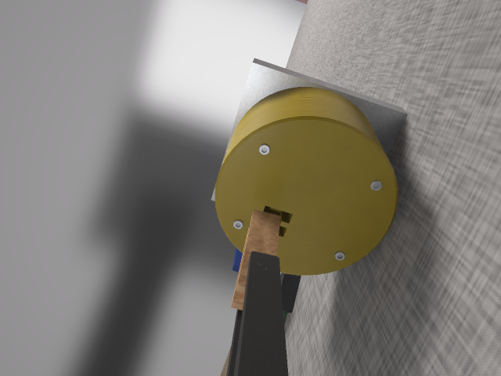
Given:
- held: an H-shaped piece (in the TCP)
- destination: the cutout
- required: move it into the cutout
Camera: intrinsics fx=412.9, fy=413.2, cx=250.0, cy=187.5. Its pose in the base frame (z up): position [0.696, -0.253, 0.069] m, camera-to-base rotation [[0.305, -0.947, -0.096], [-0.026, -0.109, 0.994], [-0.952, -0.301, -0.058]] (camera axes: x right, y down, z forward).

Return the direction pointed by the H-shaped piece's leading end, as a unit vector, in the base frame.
[0.41, 0.91, -0.02]
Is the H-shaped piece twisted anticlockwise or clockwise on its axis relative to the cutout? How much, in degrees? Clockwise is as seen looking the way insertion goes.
anticlockwise, 4°
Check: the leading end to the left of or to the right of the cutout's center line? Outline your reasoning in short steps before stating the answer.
Leading end at x=264, y=222, cutout at x=274, y=221
Gap along the axis ≈ 11.2 mm
Pushed straight in, it lands at x=265, y=207
Its miss has a component of 10.0 px to the left
Scale that way ≈ 2.48 px/mm
Offset = 10.0 / 2.48 = 4.0 mm
Final answer: left
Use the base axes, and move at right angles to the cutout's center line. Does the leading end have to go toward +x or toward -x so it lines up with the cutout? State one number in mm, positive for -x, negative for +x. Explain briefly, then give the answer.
Move to the right ≈ 4.0 mm, along [0.22, -0.09, -0.97]
Move further from the camera ≈ 6.0 mm, along [-0.90, 0.36, -0.24]
x: 4.0 × 0.22 + 6.0 × -0.9 = -4.5 mm
Final answer: 4.5
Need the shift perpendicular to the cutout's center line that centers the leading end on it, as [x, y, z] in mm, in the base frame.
[-4.5, 1.8, -5.3]
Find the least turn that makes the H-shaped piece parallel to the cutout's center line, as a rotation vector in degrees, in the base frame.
[1, 0, 2]
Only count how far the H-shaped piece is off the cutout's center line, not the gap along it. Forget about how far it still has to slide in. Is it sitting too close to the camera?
Yes
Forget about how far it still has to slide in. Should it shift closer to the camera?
No
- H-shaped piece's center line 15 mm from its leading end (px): x=260, y=246
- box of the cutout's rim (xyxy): [257, 206, 291, 236]
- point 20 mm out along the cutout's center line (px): x=272, y=250
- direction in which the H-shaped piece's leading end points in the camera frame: [0.12, -0.48, 0.87]
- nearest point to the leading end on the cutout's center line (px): x=273, y=237
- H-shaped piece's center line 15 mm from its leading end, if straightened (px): x=261, y=246
